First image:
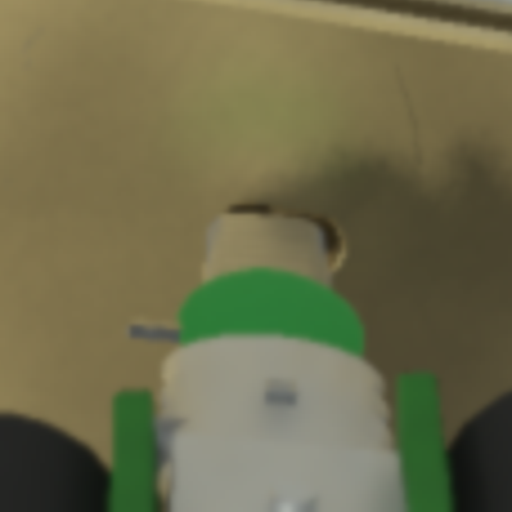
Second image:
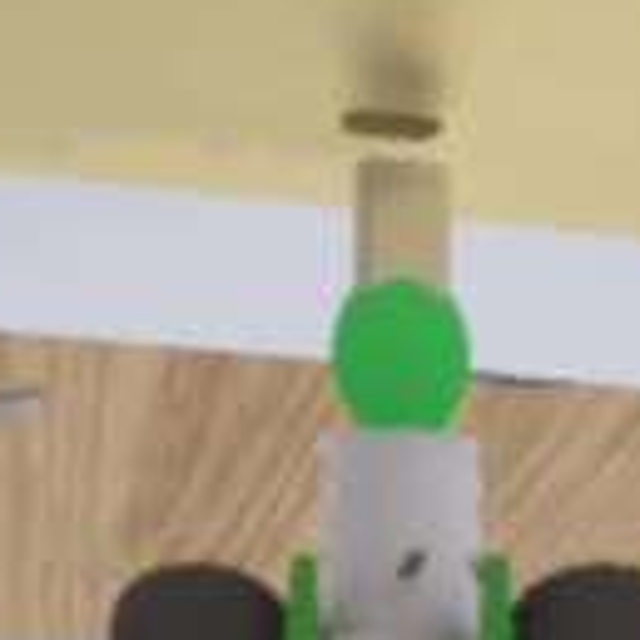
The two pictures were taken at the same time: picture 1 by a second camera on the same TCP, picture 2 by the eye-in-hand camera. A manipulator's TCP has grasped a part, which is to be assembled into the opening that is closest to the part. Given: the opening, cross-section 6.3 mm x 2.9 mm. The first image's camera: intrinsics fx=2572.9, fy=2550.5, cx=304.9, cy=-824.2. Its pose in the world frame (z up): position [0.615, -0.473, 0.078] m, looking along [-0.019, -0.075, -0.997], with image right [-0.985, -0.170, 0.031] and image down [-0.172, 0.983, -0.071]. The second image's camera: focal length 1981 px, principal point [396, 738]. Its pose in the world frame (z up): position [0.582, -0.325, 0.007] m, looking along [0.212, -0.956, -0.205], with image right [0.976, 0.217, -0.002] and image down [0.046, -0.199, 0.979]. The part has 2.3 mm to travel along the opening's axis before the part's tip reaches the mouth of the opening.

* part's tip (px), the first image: [265, 240]
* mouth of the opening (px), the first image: [278, 241]
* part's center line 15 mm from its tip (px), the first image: [271, 358]
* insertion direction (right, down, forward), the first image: [-0.03, 0.07, 1.00]
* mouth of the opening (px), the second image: [391, 125]
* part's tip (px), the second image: [402, 167]
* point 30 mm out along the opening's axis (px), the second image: [389, 611]
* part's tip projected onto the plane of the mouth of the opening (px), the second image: [402, 133]
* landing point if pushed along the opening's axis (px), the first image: [265, 224]
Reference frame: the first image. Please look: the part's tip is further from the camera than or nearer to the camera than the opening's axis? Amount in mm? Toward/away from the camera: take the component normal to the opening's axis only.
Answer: 1 mm nearer
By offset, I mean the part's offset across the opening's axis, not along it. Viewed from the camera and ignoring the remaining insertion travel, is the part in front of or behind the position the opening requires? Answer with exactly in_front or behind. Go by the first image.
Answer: in_front
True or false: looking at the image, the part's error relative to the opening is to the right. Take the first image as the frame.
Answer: False
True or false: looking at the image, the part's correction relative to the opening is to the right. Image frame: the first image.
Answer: True
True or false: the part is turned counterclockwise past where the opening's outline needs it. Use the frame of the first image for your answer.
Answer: True
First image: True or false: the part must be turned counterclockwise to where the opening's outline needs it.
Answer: False
